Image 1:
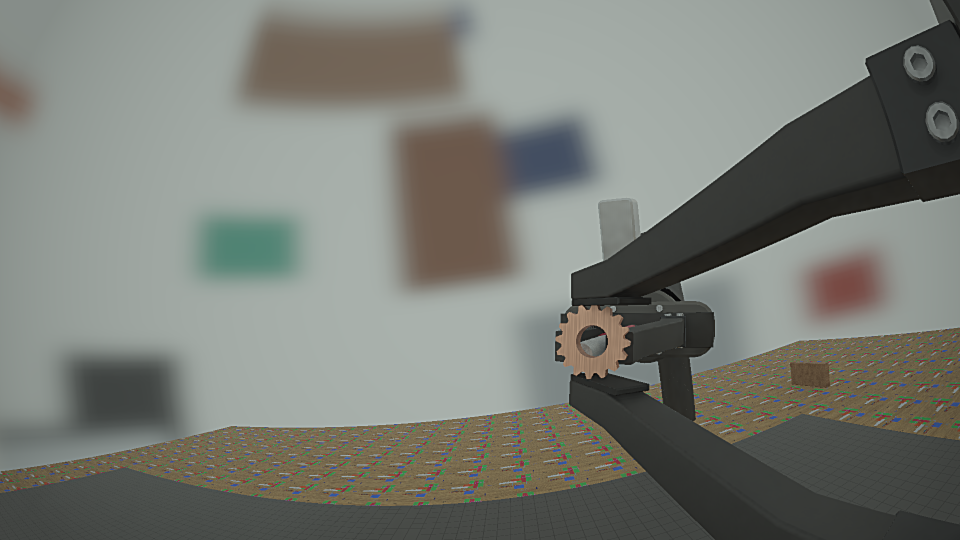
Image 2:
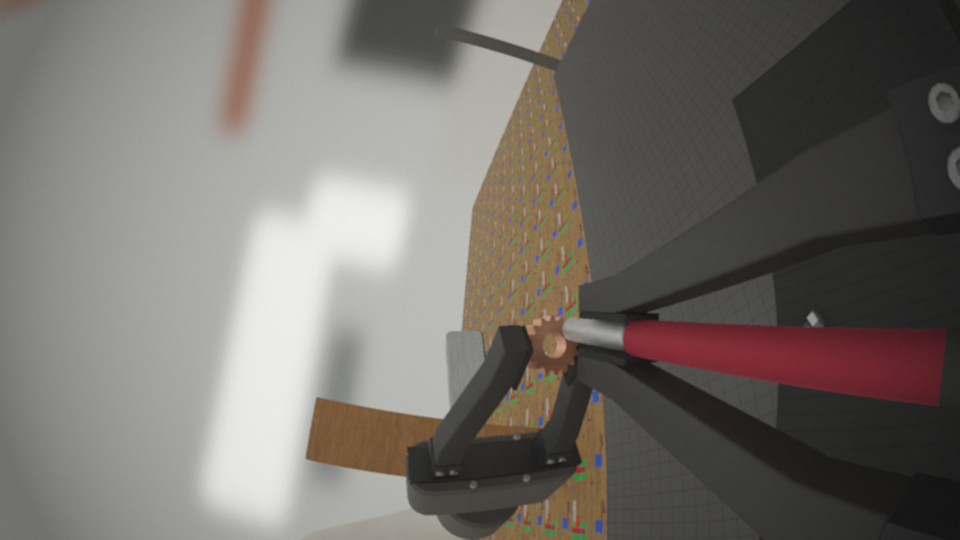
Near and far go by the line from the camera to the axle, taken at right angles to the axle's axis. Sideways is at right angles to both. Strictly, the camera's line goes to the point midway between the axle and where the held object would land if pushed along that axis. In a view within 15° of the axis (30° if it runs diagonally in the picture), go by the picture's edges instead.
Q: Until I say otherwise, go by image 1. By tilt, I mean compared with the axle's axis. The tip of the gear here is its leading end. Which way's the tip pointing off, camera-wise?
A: Away from the camera.
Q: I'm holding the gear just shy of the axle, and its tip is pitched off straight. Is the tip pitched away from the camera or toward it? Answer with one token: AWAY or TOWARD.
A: AWAY
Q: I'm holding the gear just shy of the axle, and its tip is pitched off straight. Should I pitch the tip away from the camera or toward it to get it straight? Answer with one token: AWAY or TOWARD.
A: TOWARD
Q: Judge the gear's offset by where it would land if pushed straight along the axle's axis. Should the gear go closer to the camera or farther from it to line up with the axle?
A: Farther
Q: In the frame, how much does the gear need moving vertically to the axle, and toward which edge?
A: 2.9 mm, toward the bottom edge
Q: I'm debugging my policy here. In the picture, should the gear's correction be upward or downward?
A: Downward
